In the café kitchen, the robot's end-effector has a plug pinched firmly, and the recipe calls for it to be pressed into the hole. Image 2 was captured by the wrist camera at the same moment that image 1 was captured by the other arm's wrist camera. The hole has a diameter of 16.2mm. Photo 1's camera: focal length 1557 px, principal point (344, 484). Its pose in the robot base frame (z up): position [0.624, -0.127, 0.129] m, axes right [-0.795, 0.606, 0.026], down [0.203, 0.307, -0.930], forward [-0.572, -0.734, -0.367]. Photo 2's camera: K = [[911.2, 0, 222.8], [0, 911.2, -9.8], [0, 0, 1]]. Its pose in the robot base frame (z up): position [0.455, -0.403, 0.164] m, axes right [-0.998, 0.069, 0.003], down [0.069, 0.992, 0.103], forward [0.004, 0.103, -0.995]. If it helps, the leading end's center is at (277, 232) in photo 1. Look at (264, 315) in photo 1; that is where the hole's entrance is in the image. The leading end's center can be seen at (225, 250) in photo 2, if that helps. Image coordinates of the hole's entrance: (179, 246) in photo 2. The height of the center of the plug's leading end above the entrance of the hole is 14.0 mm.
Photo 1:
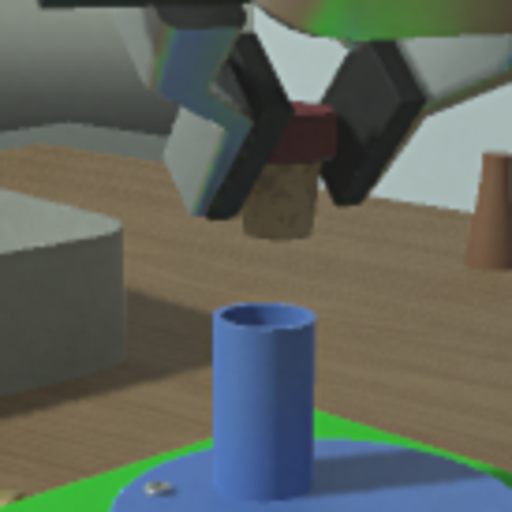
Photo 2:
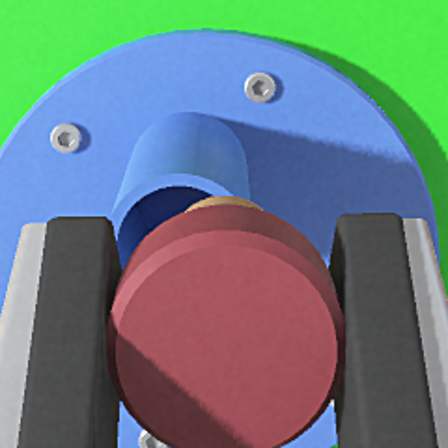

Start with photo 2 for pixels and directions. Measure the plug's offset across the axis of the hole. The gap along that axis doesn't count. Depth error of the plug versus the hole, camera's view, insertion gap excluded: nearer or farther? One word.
nearer

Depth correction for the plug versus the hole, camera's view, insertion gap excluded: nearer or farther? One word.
farther
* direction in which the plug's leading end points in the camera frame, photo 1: [-0.03, 0.93, 0.37]

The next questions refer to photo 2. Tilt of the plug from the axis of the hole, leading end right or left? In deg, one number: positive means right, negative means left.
0
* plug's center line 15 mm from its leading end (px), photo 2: (225, 311)
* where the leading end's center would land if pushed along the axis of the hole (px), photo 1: (277, 305)
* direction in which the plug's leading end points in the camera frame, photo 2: [0.00, -0.10, 0.99]
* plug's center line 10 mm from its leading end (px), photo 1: (278, 179)
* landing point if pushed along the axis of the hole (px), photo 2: (224, 208)
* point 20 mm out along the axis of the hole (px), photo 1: (265, 208)

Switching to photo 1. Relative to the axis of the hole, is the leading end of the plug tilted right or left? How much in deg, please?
0°

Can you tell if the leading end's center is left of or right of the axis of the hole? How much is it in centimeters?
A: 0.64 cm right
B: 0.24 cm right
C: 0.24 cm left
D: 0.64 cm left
B
